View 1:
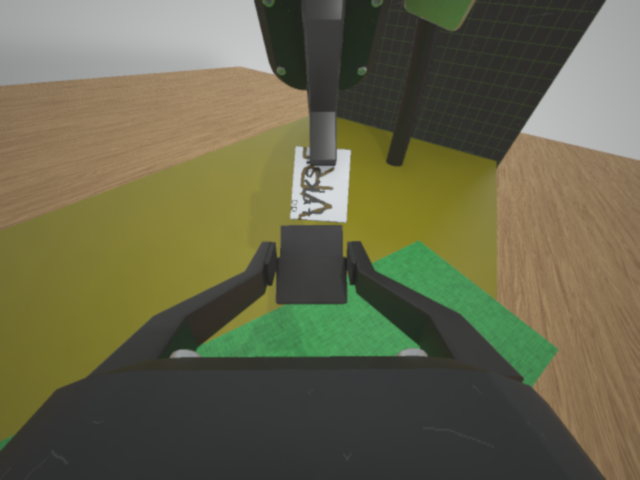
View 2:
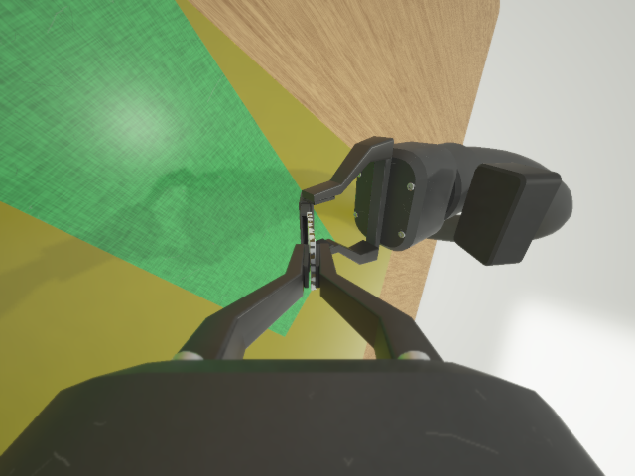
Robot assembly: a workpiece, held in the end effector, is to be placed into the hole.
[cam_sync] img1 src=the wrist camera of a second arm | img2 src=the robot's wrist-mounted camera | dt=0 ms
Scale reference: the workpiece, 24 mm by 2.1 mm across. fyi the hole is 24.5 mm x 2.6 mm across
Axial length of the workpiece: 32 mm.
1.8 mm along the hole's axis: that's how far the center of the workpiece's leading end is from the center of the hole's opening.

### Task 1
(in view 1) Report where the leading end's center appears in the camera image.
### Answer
[318, 220]
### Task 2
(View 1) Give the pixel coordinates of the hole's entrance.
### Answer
[311, 226]
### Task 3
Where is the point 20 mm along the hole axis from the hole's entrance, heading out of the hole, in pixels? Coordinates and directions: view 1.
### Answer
[311, 182]
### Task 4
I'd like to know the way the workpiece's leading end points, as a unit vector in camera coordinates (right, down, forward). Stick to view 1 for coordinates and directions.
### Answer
[-0.07, 1.00, -0.06]
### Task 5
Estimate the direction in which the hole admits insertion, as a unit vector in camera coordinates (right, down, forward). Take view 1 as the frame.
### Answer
[0.00, 0.99, -0.13]
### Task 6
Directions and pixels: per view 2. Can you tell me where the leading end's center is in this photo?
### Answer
[309, 233]
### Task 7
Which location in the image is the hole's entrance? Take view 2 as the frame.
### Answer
[305, 236]
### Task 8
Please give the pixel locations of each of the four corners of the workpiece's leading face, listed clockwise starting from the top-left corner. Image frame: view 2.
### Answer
[307, 212], [311, 212], [312, 253], [308, 253]
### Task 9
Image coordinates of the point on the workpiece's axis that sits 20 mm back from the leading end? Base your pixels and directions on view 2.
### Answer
[311, 251]
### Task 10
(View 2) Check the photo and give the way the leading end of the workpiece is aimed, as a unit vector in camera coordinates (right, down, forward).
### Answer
[-0.07, -0.42, 0.90]
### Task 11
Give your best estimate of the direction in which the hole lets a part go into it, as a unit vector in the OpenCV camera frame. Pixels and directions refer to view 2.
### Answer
[0.00, -0.49, 0.87]
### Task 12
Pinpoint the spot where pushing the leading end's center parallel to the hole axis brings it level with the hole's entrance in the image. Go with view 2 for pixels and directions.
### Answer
[309, 232]
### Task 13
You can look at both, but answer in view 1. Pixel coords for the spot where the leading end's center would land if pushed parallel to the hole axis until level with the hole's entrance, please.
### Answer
[318, 224]
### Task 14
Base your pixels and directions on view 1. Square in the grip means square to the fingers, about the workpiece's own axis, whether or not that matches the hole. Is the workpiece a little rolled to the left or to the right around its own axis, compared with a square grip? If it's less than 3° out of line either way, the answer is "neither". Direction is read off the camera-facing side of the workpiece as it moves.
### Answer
neither
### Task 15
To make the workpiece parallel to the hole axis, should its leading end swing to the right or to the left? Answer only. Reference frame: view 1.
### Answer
right
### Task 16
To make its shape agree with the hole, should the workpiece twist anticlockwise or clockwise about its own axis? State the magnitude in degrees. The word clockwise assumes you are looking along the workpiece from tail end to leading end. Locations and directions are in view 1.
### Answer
0°
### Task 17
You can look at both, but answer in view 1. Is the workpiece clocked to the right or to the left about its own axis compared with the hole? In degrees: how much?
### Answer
0°
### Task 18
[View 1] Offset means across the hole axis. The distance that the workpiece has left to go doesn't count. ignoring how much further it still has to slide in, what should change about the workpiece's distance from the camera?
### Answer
make it farther
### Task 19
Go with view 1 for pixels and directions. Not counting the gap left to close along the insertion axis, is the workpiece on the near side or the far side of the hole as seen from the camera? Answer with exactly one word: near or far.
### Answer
near
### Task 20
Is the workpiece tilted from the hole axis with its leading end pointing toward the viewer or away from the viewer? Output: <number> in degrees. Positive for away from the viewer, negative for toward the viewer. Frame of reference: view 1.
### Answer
4
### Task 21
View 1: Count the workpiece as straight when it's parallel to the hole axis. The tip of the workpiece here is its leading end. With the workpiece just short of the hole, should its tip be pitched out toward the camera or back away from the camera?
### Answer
Out toward the camera
